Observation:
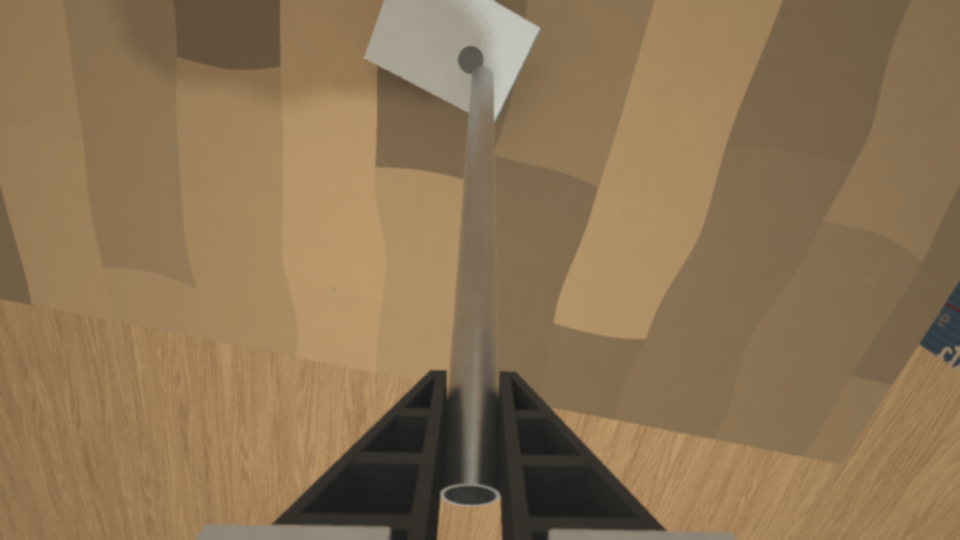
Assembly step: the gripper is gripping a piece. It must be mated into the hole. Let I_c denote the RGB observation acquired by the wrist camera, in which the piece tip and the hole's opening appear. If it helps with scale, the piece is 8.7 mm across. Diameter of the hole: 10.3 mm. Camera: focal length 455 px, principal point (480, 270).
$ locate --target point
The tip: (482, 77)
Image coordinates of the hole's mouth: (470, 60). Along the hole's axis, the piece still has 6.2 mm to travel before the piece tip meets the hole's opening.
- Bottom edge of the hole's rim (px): (470, 74)
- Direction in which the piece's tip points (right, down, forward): [0.02, -0.70, 0.72]
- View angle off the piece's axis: 21.2 degrees
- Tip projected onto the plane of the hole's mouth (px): (482, 77)
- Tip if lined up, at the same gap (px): (470, 60)
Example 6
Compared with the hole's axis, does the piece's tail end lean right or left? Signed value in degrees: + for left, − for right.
0.9
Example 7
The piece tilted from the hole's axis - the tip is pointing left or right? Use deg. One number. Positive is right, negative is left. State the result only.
0.9
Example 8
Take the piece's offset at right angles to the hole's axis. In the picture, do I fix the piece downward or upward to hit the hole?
Fix it upward in the picture.
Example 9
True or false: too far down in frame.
True
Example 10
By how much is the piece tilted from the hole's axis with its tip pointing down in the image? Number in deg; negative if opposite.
-19.3
